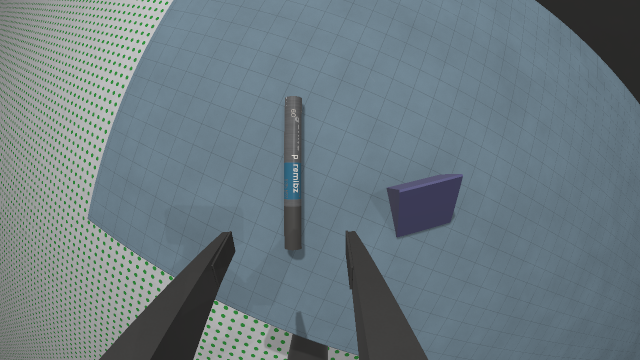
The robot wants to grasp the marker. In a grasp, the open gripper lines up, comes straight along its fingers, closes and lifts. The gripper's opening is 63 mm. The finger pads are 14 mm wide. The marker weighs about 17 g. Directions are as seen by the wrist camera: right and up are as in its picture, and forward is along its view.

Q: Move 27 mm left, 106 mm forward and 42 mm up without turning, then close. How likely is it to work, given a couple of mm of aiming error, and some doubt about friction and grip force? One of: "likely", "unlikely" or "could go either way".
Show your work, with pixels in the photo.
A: Open fingertips: (239, 172) and (305, 170)
Their height above the table: 6 mm
Way in: clear.
The fingers overlap it by 13 mm from their tips.
Width at the pads: 15 mm
Once gripped, the pads press on it head-on.
Weight: about 17 g
Center of mass: (292, 173)
The pads can hold that.
Answer: likely

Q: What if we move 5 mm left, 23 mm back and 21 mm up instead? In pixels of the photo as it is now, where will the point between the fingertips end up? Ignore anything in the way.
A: (270, 208)

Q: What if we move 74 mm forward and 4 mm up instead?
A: (298, 216)

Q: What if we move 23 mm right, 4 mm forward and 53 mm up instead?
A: (329, 145)

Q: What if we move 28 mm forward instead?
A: (293, 232)

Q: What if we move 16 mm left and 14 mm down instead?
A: (261, 264)

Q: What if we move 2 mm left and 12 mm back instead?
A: (281, 246)

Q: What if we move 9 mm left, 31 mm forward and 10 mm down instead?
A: (279, 245)

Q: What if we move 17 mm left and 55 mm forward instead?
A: (273, 225)
